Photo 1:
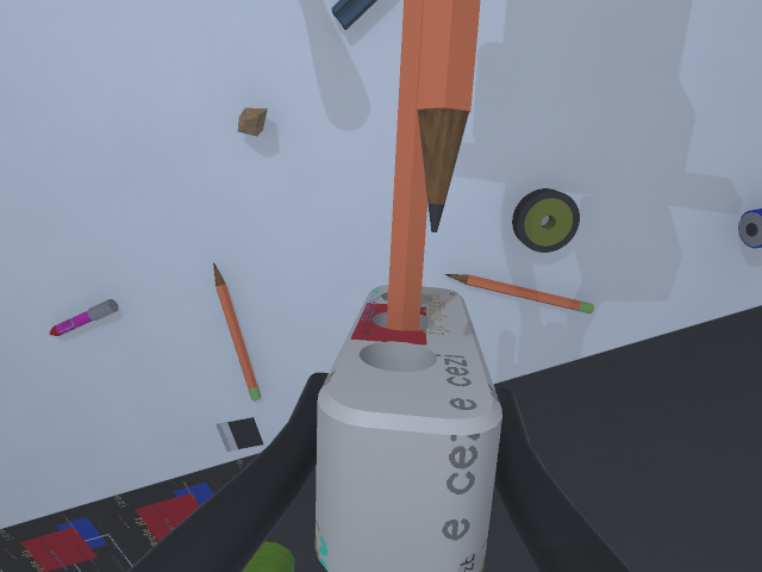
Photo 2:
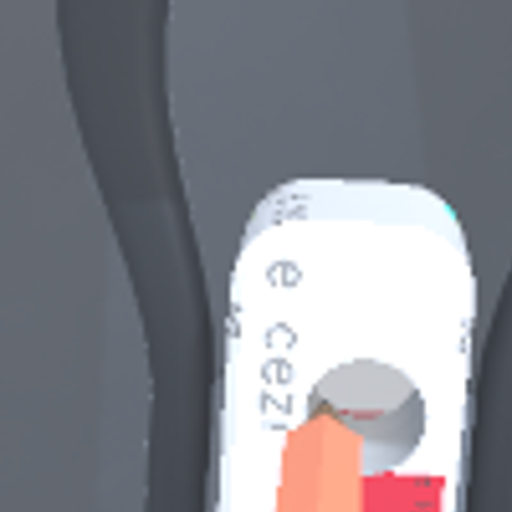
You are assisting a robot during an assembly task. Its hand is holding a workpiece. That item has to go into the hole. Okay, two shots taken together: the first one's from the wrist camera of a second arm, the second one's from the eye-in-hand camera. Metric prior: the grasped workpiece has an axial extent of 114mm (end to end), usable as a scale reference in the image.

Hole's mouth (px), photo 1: (398, 355)
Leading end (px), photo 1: (434, 232)
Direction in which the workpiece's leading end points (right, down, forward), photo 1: [-0.05, 0.97, 0.23]
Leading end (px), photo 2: (325, 404)
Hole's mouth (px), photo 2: (364, 417)
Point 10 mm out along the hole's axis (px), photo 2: (364, 446)
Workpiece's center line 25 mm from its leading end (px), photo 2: (319, 489)
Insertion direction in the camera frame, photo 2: [0.11, -0.32, 0.94]
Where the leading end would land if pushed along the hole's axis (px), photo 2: (330, 344)
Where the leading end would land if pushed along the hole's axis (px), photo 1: (423, 377)
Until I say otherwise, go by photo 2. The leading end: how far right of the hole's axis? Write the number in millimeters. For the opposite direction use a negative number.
-4.0
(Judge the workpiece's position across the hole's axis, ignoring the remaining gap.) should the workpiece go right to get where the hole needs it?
yes
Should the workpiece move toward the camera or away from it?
away
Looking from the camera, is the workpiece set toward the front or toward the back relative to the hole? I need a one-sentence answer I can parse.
It is set toward the front.
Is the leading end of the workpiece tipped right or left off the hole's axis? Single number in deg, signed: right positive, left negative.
0.0
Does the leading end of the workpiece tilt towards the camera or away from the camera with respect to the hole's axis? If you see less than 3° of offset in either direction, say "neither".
neither
